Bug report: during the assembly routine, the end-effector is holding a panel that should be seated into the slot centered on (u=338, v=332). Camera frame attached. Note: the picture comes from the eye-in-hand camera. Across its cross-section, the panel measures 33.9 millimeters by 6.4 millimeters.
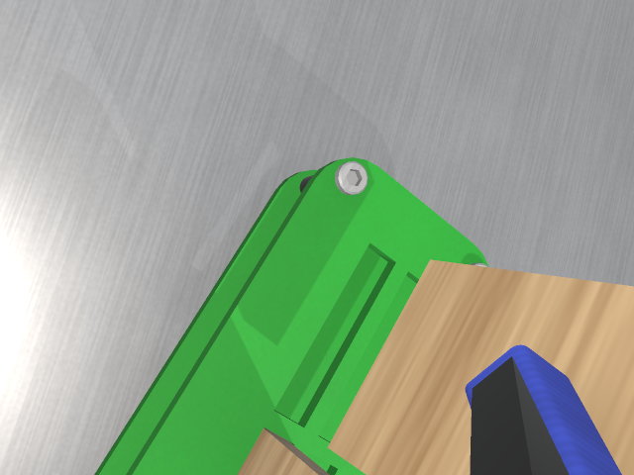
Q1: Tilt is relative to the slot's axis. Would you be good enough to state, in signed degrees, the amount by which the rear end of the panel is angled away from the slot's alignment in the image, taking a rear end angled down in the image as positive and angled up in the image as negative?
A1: +2°
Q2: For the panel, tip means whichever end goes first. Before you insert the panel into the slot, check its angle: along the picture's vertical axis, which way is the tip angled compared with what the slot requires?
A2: Up
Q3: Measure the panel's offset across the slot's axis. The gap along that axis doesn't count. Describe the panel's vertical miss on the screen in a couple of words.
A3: Too far down
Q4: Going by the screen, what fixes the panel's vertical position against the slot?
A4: Bring it higher
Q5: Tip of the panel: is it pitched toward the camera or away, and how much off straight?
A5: Toward, 7°
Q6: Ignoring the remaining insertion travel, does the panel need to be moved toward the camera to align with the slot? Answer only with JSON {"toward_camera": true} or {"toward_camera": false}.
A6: {"toward_camera": true}
